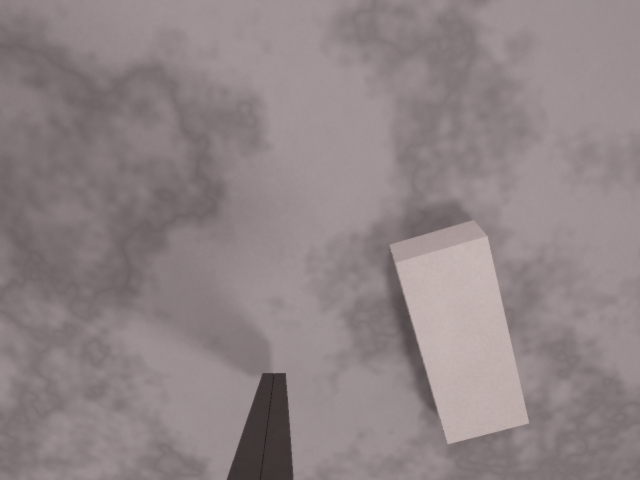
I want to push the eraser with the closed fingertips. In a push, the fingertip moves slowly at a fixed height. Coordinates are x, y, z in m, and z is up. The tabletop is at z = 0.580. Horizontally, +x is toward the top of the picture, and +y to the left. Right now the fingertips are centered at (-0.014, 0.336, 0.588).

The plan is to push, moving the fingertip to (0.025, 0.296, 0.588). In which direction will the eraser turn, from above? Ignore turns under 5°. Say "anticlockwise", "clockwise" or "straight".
clockwise

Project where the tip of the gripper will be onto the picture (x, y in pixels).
(422, 260)

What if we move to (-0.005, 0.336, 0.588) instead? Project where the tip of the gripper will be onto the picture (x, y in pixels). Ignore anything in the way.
(273, 360)

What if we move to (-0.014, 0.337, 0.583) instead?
(273, 377)
